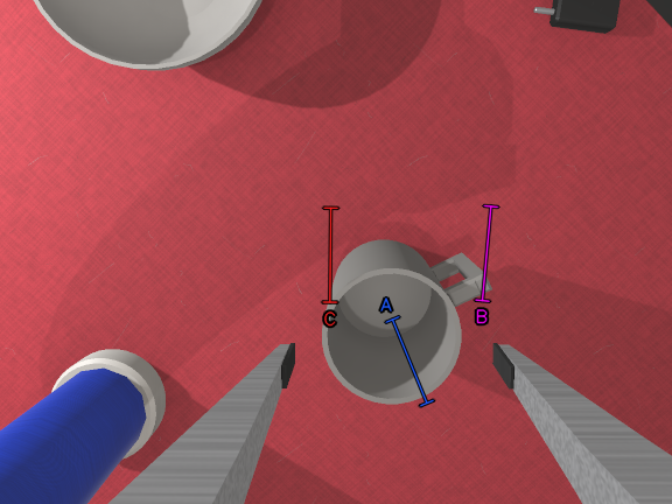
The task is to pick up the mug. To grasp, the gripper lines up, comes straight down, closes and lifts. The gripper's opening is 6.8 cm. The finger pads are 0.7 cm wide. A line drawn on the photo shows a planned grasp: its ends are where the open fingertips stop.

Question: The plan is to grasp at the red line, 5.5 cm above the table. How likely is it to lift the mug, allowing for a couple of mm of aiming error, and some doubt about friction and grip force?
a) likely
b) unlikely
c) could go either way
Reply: b
